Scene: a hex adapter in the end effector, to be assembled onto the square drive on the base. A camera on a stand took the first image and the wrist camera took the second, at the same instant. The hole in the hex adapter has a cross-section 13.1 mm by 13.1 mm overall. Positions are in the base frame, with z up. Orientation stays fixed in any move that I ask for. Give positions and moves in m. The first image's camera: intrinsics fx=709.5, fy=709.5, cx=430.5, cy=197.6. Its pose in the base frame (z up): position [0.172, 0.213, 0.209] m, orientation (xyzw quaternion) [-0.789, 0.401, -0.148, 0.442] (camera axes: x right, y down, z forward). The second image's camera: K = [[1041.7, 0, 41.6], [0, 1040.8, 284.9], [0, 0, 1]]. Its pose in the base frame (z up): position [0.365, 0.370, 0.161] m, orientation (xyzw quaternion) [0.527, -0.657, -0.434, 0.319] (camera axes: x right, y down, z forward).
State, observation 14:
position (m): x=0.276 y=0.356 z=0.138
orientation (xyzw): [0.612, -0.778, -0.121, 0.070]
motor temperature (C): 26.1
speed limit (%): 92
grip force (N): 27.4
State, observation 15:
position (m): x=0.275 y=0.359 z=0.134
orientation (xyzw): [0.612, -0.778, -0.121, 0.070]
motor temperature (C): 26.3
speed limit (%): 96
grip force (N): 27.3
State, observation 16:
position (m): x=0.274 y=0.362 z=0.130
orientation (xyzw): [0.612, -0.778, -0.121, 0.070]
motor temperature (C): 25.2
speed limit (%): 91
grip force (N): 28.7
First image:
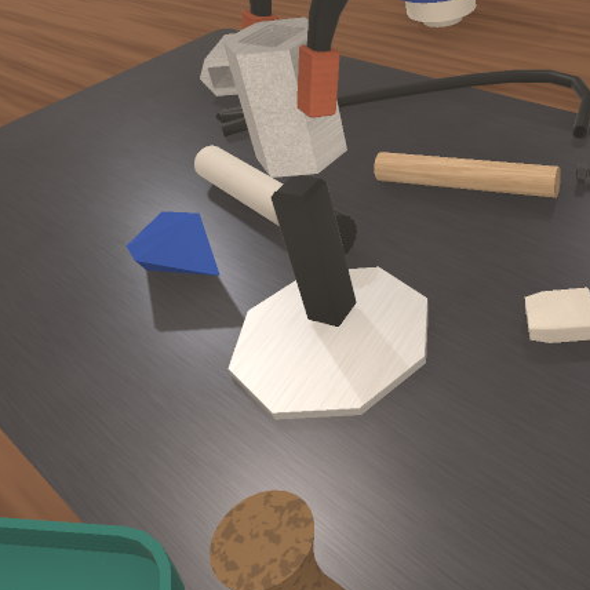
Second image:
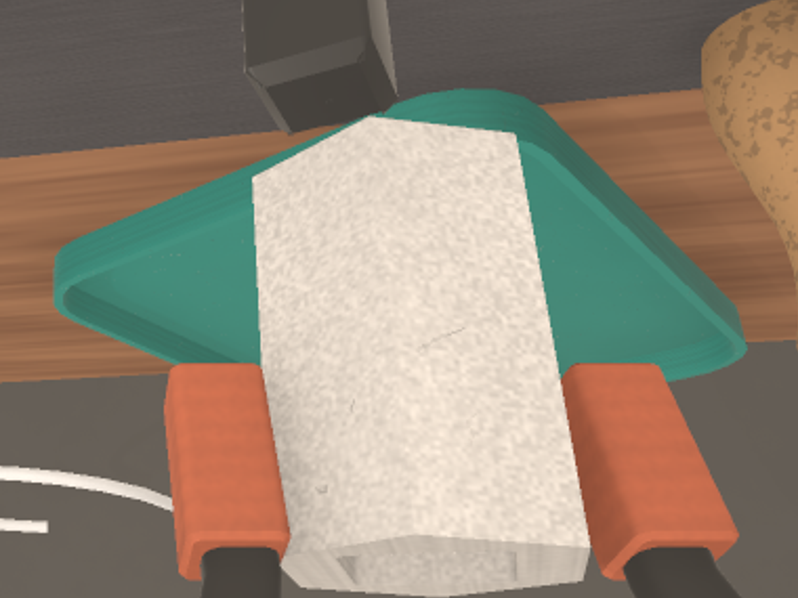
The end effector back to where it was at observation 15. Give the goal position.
x=0.275 y=0.359 z=0.134
